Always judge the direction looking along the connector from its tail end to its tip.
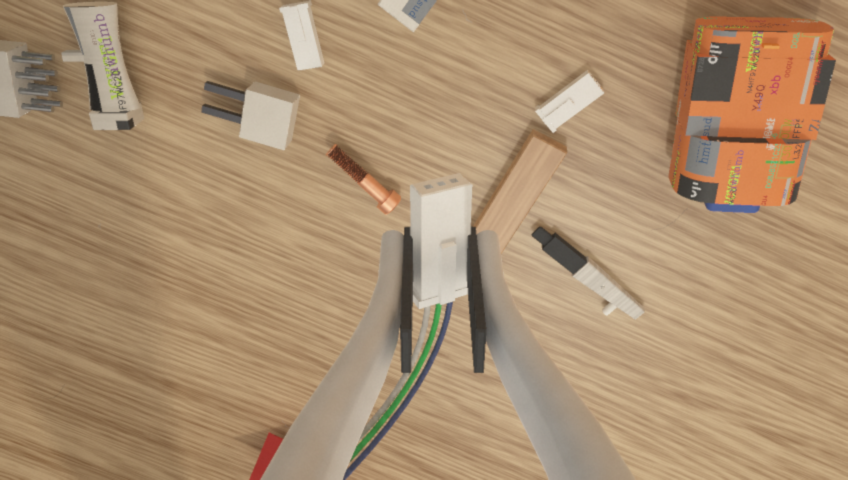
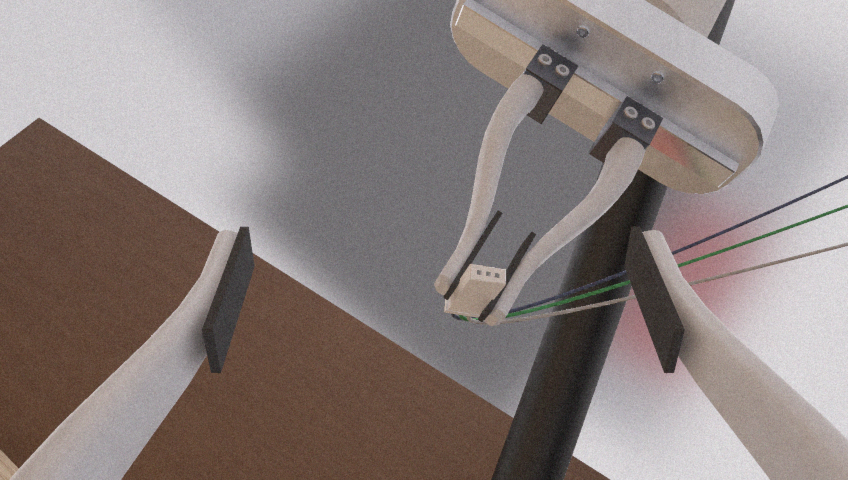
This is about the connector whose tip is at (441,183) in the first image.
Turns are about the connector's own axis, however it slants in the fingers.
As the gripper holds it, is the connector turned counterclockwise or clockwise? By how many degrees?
26 degrees clockwise
